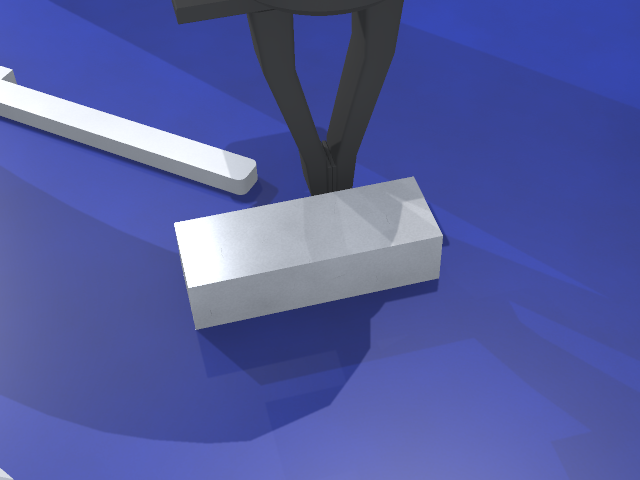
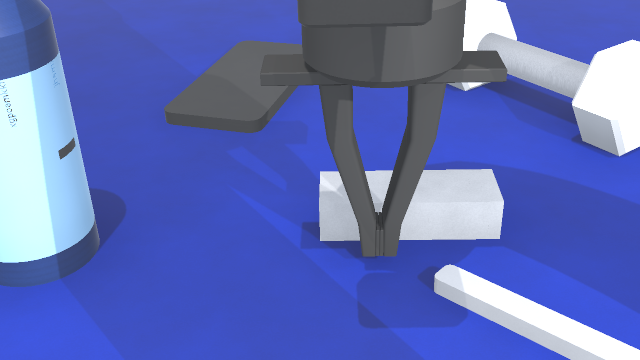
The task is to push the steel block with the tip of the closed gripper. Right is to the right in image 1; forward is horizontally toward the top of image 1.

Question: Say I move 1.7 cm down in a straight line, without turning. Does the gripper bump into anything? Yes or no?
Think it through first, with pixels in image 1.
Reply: Path of the gripper's tip: (327, 182) to (328, 211)
Height above the table: 1.0 cm to -0.6 cm
After 1.1 cm, a finger hits the table at (324, 188).
Answer: Yes
